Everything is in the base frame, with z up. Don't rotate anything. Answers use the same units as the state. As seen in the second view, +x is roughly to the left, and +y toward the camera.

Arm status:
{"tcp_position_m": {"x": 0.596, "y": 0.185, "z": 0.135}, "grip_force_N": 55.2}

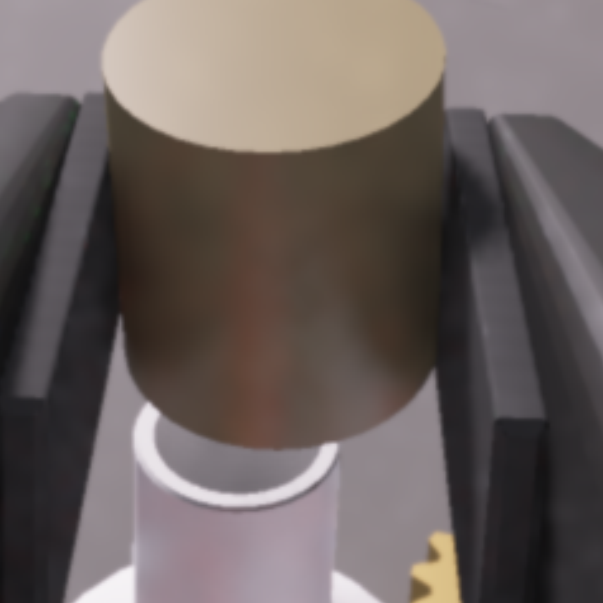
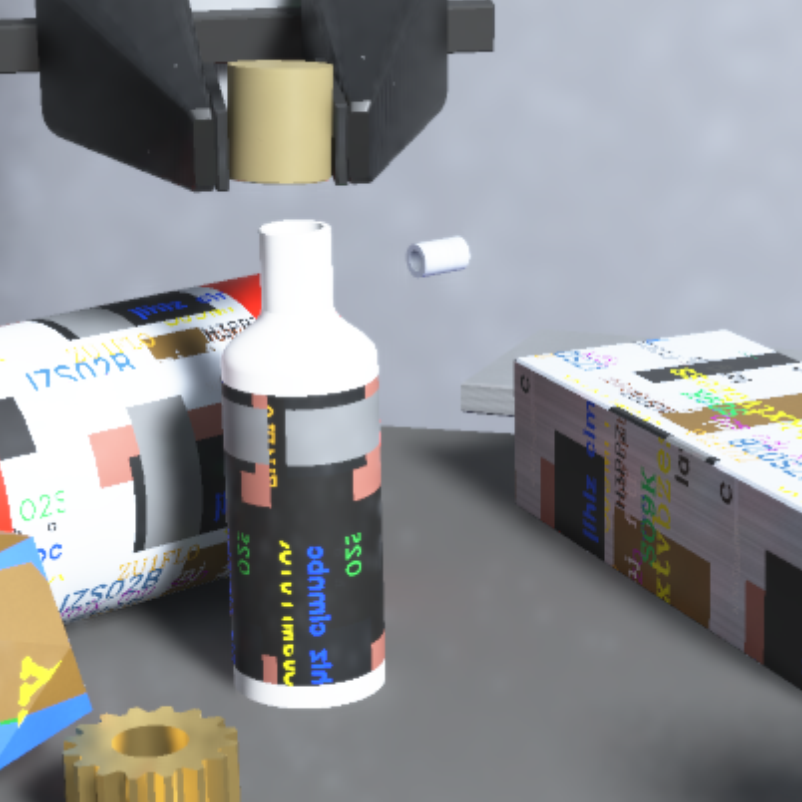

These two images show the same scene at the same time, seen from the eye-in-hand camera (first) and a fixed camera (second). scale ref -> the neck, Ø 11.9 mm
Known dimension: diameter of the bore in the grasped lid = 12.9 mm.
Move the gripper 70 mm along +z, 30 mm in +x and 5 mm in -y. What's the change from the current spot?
{"x": 0.030, "y": -0.005, "z": 0.070}
